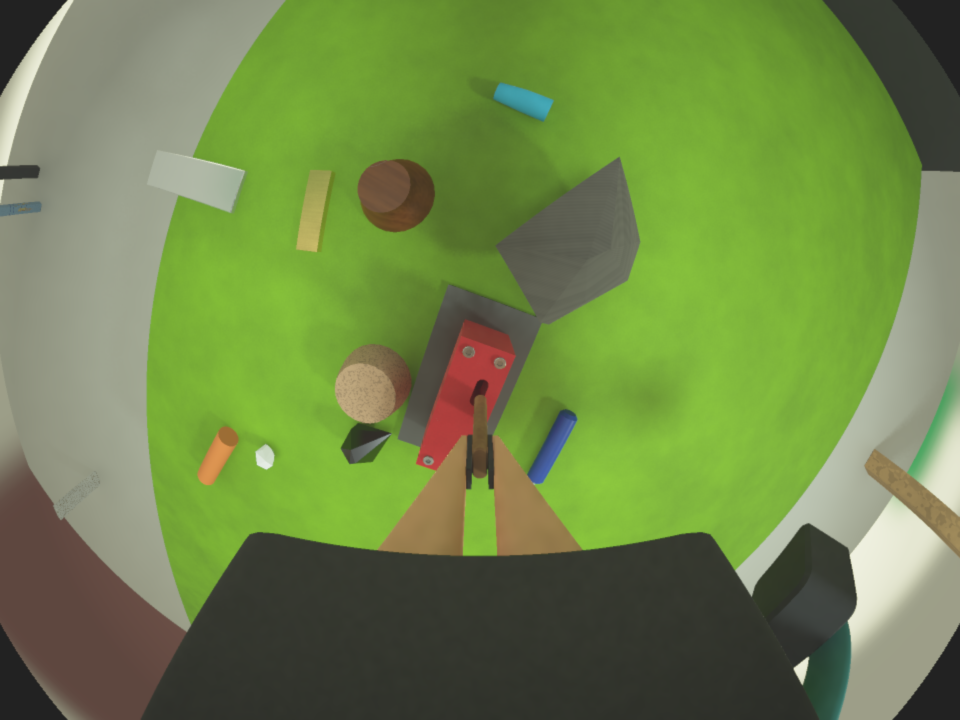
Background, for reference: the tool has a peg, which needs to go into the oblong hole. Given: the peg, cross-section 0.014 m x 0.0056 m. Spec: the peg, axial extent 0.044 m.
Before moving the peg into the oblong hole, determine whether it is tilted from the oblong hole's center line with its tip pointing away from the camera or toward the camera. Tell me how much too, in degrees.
Toward, 1°
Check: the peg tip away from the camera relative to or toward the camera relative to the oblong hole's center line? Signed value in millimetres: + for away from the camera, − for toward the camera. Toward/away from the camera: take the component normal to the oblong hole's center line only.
7.3
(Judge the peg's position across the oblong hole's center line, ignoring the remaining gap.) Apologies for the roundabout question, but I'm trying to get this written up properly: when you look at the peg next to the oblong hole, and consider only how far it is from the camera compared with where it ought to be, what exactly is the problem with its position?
It's too far from the camera
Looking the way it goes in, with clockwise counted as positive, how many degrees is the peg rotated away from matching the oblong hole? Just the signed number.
-20
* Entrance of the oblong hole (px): (479, 393)
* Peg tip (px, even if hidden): (480, 407)
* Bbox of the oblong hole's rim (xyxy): [469, 379, 488, 406]
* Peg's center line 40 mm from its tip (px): (479, 457)
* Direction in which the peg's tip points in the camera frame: [0.01, -0.33, 0.94]
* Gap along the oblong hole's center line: 0.3 mm
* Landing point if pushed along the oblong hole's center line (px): (480, 407)
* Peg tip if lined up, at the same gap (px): (479, 393)
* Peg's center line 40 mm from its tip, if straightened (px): (480, 455)
